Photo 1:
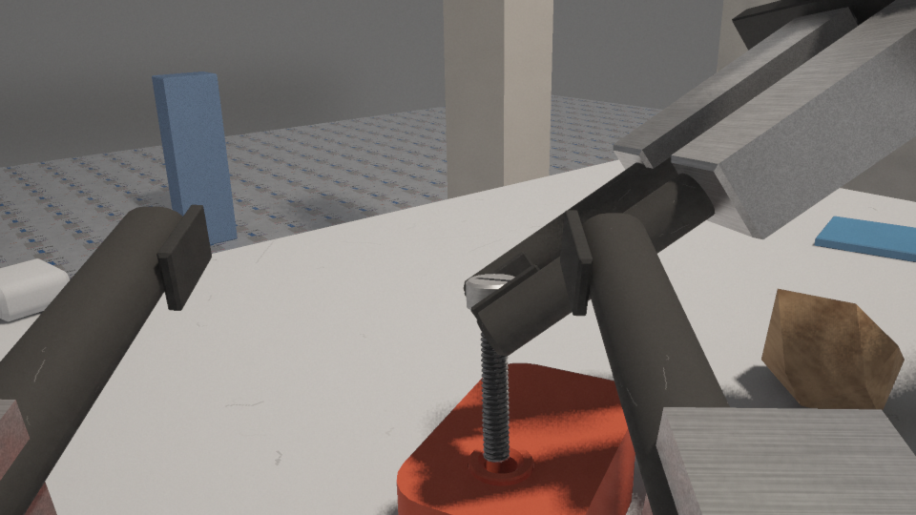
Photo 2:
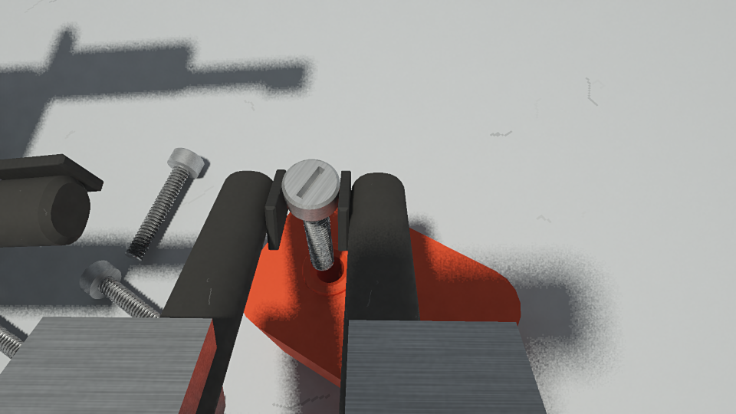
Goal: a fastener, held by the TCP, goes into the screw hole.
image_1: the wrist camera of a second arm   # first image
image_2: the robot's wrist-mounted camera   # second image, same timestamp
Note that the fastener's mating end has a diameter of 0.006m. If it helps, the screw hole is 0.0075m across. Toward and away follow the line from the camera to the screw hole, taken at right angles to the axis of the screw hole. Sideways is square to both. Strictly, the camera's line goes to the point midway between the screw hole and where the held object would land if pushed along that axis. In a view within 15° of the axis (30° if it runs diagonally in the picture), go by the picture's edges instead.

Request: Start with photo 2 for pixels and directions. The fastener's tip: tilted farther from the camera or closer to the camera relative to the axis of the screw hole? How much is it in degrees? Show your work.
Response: If it were straight, the fastener would be seen about 25° from end-on
It's seen about 22° from end-on
Its tail end leans 25 - 22 = 3° closer to the camera, so its tip points farther from the camera
=> farther, 3°
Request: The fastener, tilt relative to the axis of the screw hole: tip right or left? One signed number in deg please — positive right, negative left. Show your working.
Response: Tip at (322, 260)
30 mm back along its center line: (314, 207)
If it were straight, that would be at (294, 207)
The difference has a component of 17.8 px right
At about 4.75 px/mm, that's 17.8 / 4.75 = 3.7 mm
Its tail end leans asin(3.7 / 30) = 7° that way, so its tip points left
=> -7
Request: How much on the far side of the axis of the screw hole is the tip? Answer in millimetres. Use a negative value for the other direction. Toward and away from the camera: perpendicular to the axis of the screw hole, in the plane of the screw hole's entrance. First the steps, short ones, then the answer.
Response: Photo 2: tip at (322, 260), screw hole at (329, 267)
Photo 1: tip at (496, 456), screw hole at (500, 459)
Let g be the gap along the axis, d the offset away from photo 2's camera, and s the offset to the right in photo 2
s ≈ -0.7 mm
In photo 2 it looks 2.3 mm out along the axis: 0.41 g + 0.91 d + 0.01 s = 2.3
In photo 1 it looks 0.5 mm out along the axis: 0.82 g - 0.34 d + 0.46 s = 0.5
Solving: g = 1.7 mm, d = 1.8 mm
=> 1.8
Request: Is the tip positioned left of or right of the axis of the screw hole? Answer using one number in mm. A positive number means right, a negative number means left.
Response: -0.7
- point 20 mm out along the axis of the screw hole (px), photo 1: (501, 381)
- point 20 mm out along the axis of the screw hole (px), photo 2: (312, 235)
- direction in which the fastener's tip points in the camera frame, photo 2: [-0.02, 0.46, 0.89]
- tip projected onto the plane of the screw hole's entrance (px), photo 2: (323, 263)
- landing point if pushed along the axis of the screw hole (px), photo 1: (496, 463)
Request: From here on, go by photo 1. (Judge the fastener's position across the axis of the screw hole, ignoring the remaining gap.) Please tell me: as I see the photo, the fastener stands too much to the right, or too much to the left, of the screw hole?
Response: Too much to the left
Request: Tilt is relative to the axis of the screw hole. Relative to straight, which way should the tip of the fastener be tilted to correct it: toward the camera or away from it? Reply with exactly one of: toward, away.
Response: away
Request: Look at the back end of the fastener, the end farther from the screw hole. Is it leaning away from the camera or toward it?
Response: Away
